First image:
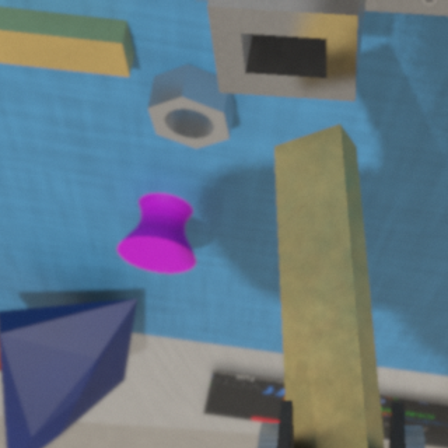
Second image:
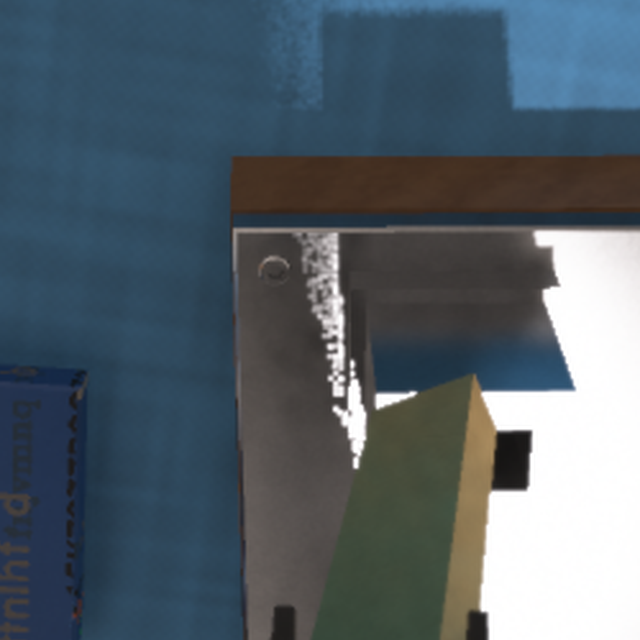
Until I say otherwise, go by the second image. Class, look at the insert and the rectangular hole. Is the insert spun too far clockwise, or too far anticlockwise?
anticlockwise
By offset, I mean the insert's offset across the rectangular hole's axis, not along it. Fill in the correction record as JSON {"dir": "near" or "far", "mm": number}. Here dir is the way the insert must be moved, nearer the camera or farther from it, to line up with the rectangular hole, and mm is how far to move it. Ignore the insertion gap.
{"dir": "far", "mm": 11.8}
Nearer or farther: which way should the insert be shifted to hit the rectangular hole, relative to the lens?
Farther
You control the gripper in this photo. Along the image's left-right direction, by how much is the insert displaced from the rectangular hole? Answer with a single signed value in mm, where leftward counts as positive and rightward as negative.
+3.5 mm
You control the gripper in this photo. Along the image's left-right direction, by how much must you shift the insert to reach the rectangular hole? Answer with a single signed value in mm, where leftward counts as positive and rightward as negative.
-3.5 mm
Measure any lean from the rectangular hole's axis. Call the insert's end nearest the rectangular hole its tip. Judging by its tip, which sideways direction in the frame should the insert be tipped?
Left
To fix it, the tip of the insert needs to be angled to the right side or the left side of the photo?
It needs to be angled to the left side.
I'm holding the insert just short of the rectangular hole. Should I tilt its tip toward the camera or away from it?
Toward the camera.
